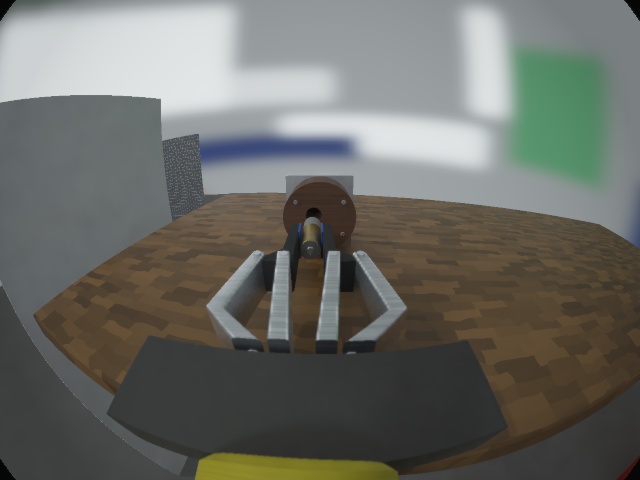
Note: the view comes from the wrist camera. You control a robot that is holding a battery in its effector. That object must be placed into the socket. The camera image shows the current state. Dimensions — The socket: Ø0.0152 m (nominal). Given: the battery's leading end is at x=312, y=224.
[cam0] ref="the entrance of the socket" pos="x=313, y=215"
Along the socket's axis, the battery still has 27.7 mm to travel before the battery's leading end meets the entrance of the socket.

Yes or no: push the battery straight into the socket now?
Yes. It's lined up and straight, so slide it straight in.

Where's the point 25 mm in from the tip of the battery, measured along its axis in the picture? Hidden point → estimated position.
x=311, y=235

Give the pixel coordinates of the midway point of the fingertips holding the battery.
x=311, y=236

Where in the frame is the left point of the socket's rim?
x=305, y=214

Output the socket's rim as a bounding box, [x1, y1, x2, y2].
[305, 207, 321, 222]

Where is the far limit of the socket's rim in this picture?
x=313, y=222

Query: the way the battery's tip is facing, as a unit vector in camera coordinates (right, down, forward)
[0.00, -0.39, 0.92]

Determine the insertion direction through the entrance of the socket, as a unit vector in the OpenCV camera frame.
[0.00, -0.39, 0.92]

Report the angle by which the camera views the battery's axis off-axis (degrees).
19

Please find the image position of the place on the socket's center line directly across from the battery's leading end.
x=312, y=224

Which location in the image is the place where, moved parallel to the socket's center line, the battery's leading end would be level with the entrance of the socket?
x=313, y=215

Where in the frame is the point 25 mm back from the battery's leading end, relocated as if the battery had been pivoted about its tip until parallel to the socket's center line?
x=311, y=235

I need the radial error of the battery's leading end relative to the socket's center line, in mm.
0
